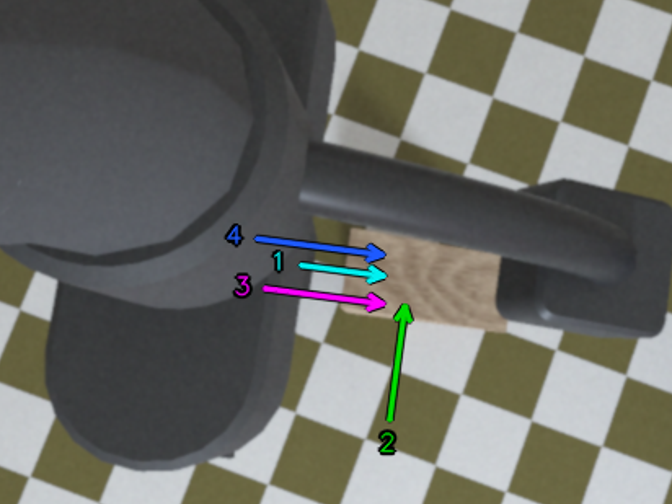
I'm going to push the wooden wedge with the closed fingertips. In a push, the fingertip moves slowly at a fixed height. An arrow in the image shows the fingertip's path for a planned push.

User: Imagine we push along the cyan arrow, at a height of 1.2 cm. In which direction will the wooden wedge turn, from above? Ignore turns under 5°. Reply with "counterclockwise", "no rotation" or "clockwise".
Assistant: no rotation
